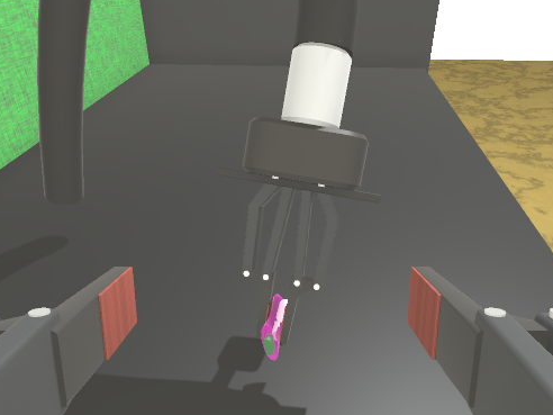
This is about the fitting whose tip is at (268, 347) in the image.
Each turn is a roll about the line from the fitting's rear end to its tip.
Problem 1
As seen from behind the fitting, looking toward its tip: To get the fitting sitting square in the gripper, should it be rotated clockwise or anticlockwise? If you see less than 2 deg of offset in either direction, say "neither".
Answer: Anticlockwise
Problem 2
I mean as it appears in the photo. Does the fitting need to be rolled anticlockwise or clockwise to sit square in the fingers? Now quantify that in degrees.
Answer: Clockwise, 19.4 deg
